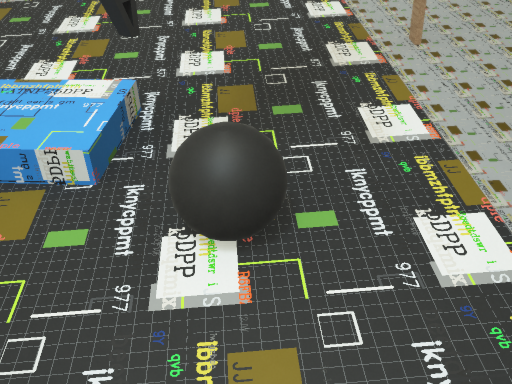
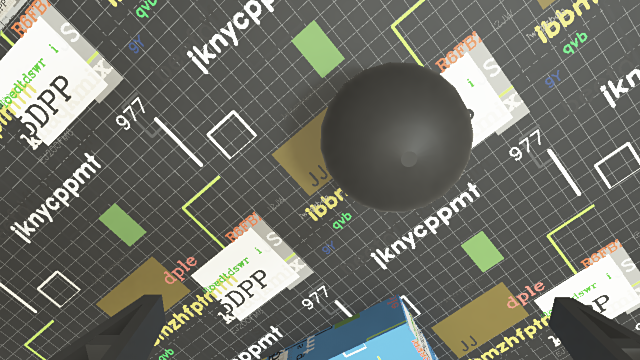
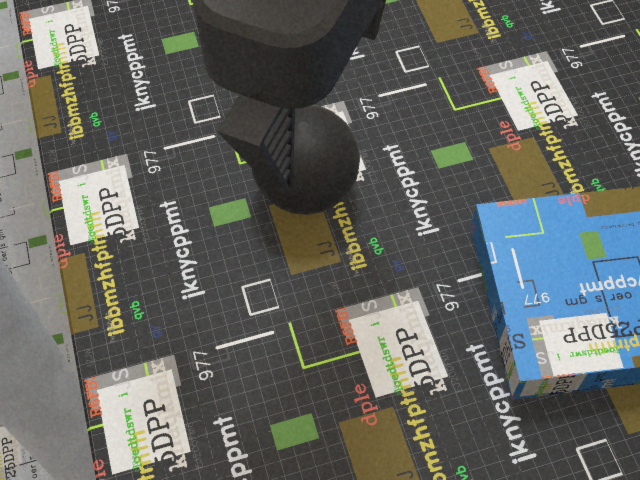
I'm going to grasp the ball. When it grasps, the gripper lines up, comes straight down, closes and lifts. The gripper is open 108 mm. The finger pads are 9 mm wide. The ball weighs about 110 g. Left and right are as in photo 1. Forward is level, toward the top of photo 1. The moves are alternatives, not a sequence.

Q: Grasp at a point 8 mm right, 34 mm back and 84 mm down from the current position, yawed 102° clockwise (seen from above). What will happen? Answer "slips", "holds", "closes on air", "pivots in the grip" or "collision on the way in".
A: holds

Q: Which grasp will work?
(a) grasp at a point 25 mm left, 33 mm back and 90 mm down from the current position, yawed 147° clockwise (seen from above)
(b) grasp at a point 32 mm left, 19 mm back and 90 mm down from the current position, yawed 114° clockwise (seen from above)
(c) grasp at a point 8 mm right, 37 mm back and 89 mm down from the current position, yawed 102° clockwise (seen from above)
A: (c)

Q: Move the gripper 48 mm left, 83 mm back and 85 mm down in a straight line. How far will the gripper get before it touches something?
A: About 95 mm

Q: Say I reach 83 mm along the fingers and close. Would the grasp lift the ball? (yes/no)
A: no

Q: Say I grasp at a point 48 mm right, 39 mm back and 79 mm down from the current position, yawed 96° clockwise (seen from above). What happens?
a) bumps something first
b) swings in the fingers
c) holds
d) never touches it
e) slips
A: a

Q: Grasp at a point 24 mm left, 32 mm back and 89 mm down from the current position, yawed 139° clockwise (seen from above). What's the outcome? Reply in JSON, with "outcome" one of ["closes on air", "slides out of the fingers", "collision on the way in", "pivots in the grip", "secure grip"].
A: {"outcome": "slides out of the fingers"}

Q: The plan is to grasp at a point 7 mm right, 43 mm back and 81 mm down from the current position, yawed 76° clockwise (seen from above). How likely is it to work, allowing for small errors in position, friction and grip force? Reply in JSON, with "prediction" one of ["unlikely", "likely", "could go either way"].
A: {"prediction": "could go either way"}

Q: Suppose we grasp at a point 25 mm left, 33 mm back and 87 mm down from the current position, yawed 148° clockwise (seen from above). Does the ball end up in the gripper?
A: No.

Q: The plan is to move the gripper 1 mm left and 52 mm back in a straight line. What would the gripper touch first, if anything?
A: Nothing

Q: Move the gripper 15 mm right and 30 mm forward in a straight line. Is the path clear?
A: Yes
